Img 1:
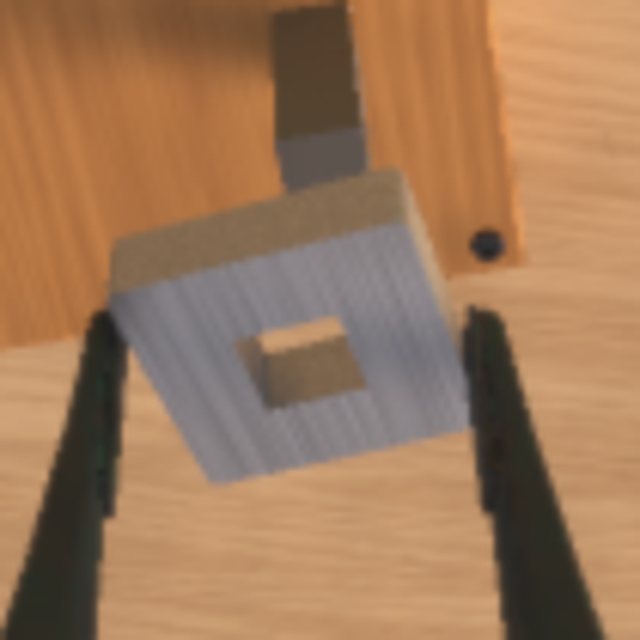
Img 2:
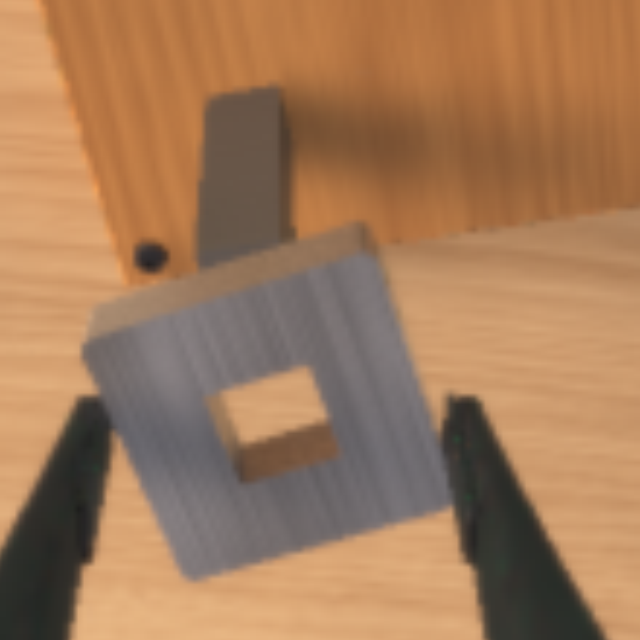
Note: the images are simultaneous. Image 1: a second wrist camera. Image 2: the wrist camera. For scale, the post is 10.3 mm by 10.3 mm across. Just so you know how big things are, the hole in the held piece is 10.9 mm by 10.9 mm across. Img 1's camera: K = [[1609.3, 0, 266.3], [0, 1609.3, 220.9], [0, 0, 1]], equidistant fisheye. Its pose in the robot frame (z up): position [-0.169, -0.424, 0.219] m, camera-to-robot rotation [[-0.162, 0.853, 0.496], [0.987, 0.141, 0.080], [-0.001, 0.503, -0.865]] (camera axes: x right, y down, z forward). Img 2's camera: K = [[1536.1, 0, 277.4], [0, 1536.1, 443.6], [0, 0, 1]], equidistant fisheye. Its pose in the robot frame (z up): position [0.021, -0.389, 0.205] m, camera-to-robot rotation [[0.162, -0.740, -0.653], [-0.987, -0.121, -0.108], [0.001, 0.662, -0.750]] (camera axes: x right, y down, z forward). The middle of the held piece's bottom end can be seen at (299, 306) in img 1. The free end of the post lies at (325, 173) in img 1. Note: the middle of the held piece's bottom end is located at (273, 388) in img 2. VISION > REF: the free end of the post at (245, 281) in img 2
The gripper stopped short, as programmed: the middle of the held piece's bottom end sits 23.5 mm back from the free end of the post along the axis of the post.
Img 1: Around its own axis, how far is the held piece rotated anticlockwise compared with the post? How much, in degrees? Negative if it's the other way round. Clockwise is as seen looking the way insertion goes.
8

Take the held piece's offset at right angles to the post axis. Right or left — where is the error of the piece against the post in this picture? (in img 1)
Left

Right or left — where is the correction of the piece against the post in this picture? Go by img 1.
Right

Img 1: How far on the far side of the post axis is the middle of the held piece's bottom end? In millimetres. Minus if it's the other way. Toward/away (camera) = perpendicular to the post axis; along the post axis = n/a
2.8

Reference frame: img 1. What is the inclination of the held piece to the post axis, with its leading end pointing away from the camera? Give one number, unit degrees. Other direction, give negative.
-11

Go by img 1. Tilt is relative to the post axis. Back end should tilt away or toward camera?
toward

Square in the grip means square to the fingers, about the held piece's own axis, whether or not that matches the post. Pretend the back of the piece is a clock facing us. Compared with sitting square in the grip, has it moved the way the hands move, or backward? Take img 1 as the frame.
It has moved backward, 19°.

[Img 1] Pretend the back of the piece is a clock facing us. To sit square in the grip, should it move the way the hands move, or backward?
It should move the way the hands move, 19°.

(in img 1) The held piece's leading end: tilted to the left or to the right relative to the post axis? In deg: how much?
1° right
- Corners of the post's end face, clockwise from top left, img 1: (273, 141), (362, 126), (376, 204), (289, 218)
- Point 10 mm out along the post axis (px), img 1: (328, 216)
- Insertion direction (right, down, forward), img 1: [0.00, -0.50, 0.86]
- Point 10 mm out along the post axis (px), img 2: (244, 332)
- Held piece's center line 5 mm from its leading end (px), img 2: (273, 411)
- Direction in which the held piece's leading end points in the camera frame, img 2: [0.00, -0.50, 0.86]
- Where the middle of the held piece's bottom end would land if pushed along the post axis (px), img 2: (274, 260)
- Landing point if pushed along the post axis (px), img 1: (296, 195)
